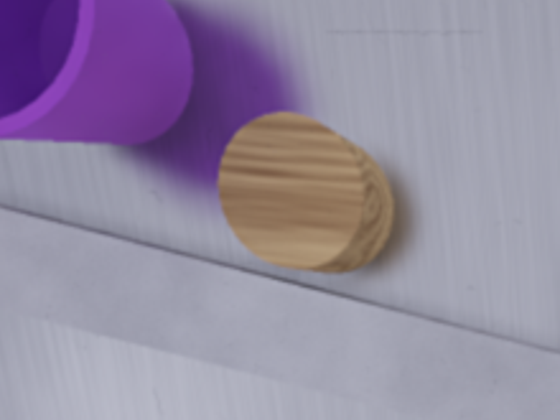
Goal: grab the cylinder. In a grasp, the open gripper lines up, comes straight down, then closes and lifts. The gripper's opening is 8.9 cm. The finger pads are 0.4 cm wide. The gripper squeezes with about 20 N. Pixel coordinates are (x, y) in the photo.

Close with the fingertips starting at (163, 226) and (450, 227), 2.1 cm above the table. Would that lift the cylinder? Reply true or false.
true
